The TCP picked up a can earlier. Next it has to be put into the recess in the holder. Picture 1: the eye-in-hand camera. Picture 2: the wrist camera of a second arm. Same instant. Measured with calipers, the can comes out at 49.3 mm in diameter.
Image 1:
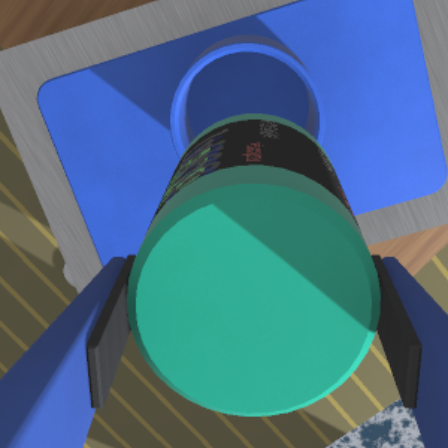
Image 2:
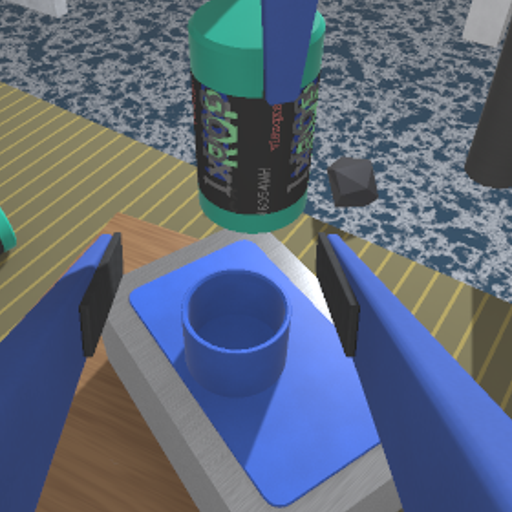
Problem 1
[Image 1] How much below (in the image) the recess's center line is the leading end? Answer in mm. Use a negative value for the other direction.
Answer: 9
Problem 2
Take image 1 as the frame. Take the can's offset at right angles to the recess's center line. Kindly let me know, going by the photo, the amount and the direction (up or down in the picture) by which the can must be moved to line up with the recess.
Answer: Up, 9 mm
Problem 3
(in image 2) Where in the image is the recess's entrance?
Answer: (236, 307)
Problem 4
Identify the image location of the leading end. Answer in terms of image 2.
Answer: (252, 199)
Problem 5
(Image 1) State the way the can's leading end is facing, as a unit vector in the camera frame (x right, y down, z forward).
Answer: [0.00, -0.37, 0.93]
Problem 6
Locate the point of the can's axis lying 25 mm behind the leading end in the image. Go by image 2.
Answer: (253, 155)
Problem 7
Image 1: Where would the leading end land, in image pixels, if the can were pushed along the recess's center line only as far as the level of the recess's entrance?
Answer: (254, 146)
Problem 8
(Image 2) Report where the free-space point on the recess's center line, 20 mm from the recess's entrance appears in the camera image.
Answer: (236, 283)
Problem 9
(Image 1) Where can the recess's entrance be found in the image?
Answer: (247, 123)
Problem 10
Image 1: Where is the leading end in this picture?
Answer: (254, 195)
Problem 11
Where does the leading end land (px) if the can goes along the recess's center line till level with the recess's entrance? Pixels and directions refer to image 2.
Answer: (249, 300)
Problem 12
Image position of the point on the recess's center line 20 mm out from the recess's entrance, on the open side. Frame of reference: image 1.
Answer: (246, 133)
